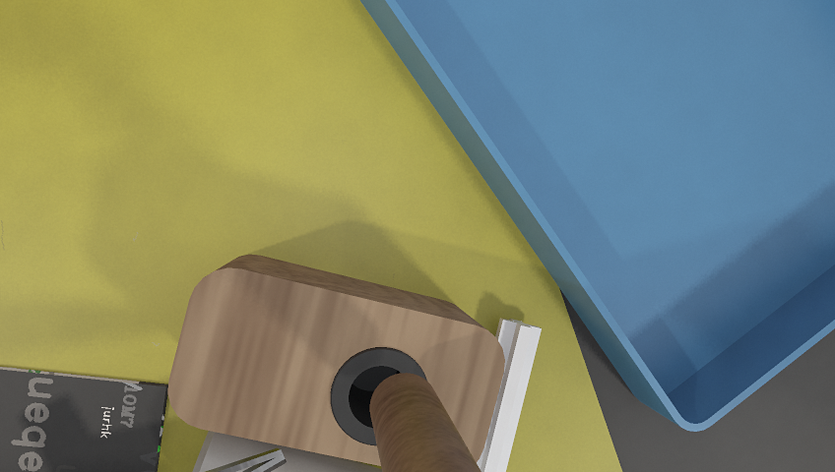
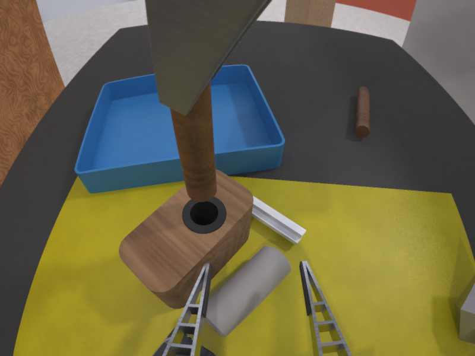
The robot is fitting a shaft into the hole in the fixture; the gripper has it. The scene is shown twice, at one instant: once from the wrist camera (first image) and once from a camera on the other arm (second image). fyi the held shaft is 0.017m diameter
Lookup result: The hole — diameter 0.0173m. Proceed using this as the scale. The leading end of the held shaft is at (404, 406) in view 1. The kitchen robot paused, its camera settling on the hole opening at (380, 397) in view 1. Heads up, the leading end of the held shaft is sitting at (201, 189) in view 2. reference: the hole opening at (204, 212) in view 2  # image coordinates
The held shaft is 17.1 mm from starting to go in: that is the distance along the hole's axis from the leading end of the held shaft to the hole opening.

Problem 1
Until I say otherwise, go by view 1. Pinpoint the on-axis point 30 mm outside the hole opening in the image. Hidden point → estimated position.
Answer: (390, 434)
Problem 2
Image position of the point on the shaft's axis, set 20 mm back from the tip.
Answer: (414, 433)
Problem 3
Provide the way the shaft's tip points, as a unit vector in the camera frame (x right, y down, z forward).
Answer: [-0.13, -0.05, 0.99]
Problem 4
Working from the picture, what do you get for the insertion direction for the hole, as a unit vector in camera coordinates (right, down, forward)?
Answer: [-0.13, -0.05, 0.99]
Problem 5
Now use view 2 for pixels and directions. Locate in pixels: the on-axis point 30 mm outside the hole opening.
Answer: (199, 182)
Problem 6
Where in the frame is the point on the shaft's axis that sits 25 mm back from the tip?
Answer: (197, 158)
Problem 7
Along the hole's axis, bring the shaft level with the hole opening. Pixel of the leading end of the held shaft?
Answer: (204, 205)
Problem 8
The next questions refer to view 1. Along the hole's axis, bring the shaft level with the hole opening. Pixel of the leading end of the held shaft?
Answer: (397, 388)
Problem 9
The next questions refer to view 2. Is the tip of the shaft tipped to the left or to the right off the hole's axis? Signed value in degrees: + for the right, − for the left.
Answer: 0.0
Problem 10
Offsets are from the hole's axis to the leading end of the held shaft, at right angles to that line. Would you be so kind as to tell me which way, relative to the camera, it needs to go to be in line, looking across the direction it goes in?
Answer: Toward the camera
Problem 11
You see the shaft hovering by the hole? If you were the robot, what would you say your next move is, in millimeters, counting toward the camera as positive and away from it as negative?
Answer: +5.0 mm
